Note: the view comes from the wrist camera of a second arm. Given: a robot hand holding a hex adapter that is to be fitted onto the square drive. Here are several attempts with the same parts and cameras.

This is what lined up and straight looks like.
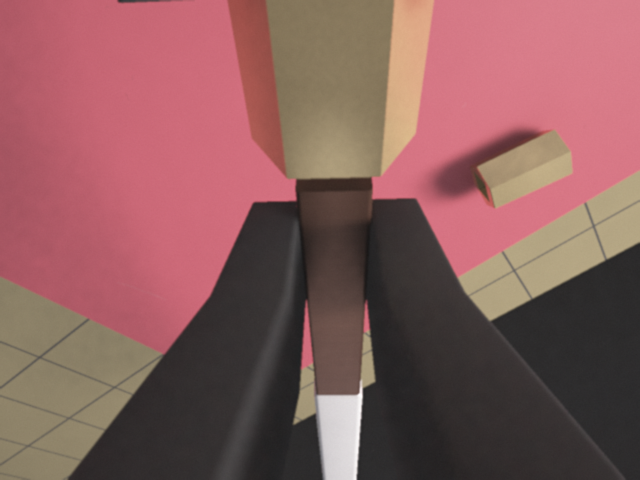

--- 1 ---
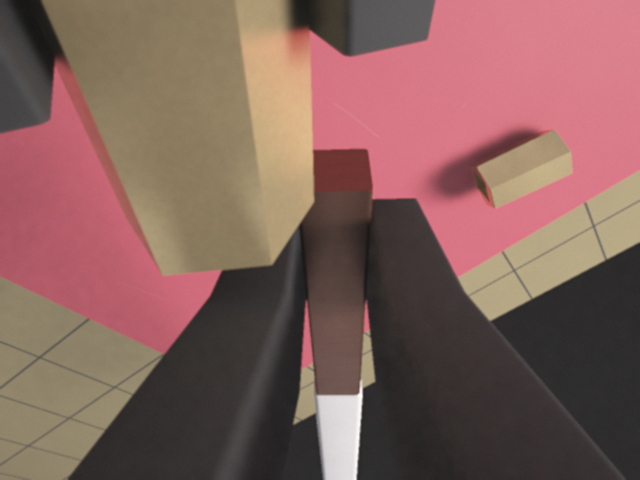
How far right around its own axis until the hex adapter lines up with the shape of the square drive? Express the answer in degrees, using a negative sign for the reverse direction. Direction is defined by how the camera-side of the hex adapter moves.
-8
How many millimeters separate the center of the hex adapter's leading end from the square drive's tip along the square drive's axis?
2.9 mm

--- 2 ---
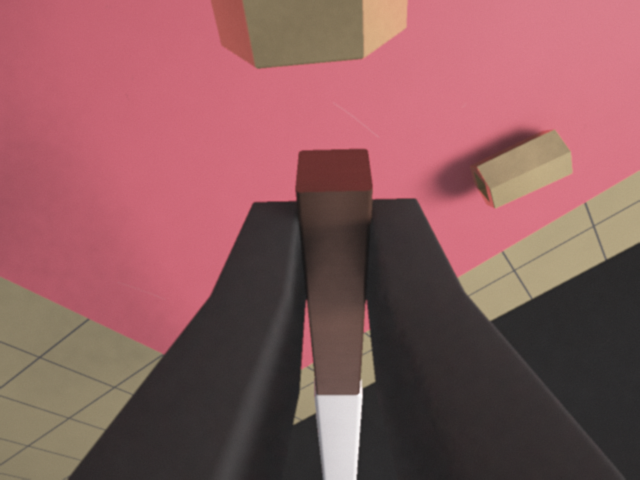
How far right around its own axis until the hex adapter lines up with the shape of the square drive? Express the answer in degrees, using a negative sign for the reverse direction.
0
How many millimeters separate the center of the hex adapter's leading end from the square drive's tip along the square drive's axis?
20.2 mm
